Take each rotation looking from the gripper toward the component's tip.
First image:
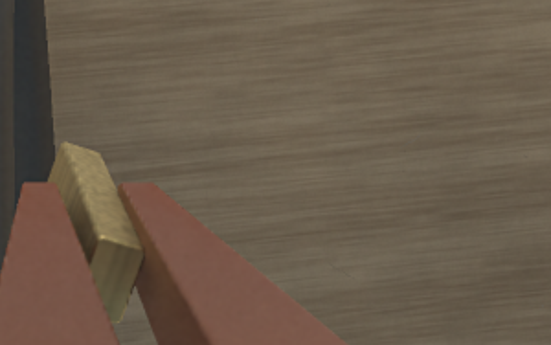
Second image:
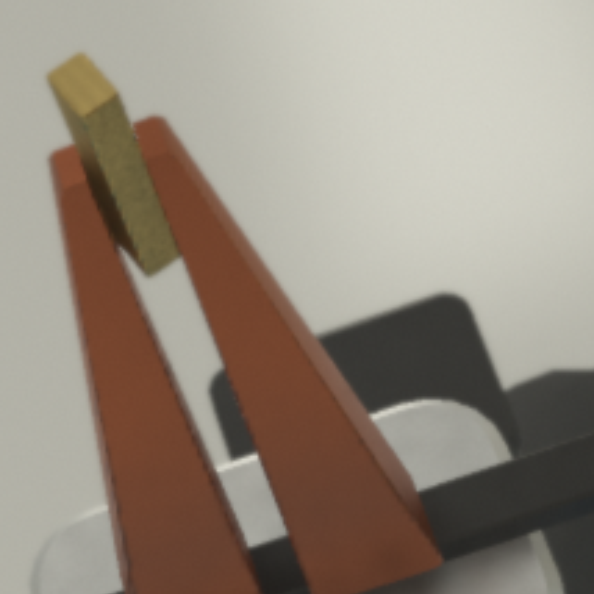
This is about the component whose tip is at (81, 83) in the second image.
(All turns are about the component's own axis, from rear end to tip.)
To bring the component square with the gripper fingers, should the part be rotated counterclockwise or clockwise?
Counterclockwise

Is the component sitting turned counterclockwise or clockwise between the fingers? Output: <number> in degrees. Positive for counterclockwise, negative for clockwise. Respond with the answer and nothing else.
-18
